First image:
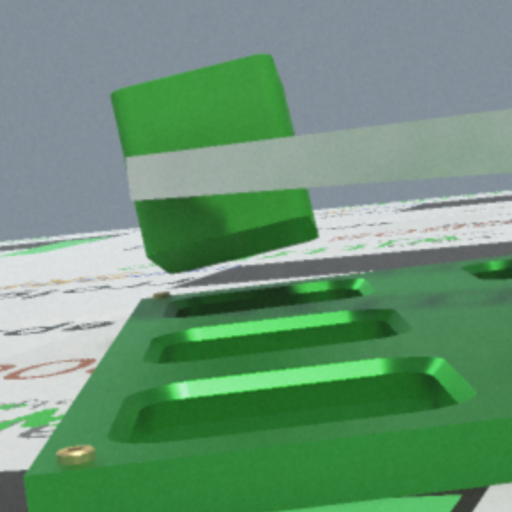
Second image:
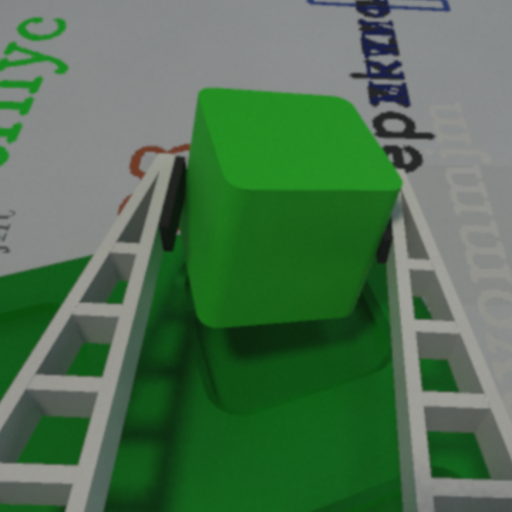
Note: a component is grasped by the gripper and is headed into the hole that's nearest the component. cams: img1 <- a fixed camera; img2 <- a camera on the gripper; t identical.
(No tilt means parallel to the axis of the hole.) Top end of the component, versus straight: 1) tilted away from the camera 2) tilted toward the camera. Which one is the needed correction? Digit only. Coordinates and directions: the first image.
2
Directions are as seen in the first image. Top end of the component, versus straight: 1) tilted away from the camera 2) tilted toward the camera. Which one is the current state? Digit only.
1
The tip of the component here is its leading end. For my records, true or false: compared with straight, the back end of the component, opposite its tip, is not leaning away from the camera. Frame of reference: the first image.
False
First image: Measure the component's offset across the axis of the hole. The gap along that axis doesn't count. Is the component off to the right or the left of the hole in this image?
The left
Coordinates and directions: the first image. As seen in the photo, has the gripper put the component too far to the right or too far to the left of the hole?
It has put it too far to the left.
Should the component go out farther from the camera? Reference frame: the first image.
Yes
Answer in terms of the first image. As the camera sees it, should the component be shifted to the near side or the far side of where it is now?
the far side
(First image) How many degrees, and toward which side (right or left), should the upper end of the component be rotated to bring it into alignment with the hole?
6° to the right
